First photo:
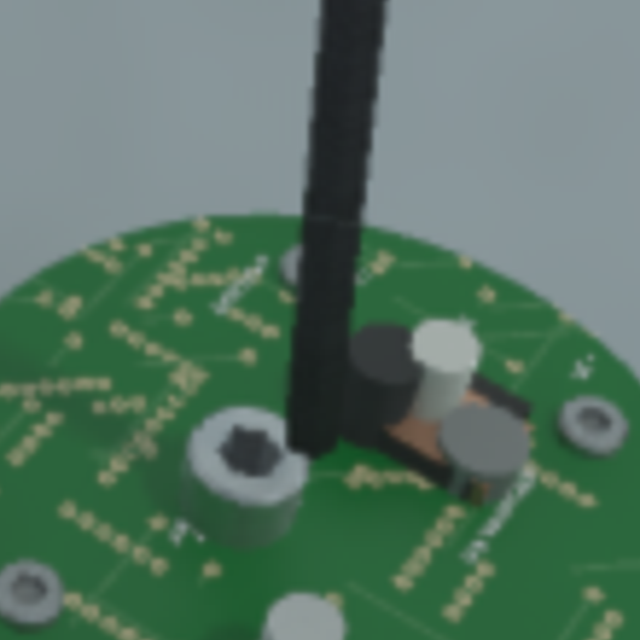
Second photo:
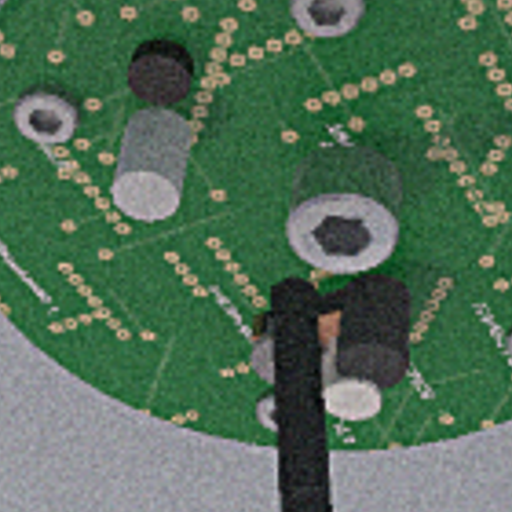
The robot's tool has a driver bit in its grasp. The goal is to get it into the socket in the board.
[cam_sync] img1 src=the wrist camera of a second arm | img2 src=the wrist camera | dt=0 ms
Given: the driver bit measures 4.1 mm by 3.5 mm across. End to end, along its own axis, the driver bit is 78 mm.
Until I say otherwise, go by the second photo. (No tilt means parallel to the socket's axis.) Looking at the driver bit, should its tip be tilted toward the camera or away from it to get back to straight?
toward
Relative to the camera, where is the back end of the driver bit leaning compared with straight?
Toward the camera
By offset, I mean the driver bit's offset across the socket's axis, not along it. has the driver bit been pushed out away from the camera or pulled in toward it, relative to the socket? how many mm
pushed out away from the camera, 2.2 mm
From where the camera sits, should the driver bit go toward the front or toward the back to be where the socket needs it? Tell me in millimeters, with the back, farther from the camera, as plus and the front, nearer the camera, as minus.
-2.2 mm
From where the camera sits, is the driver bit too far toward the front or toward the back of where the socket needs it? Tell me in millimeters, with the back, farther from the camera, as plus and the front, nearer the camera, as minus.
+2.2 mm
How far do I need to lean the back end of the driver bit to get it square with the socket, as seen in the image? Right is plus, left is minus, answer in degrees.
-7°
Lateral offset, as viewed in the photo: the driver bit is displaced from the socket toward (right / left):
Left
